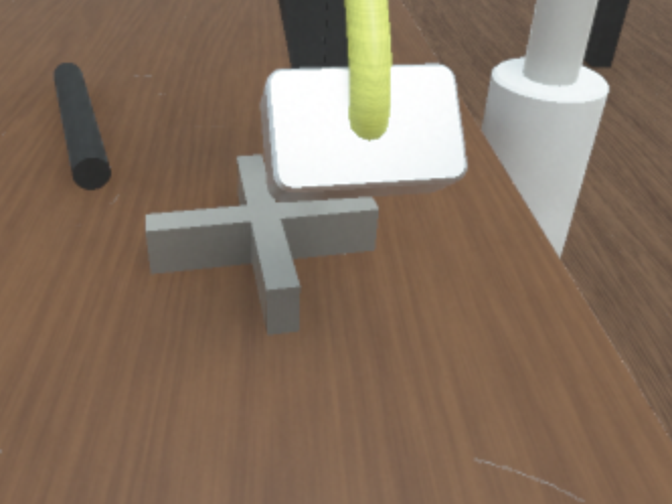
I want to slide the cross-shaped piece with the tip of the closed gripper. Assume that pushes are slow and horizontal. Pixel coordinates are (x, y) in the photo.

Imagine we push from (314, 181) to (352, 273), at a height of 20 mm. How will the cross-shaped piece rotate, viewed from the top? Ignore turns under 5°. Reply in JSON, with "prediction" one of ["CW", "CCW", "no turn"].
{"prediction": "CW"}
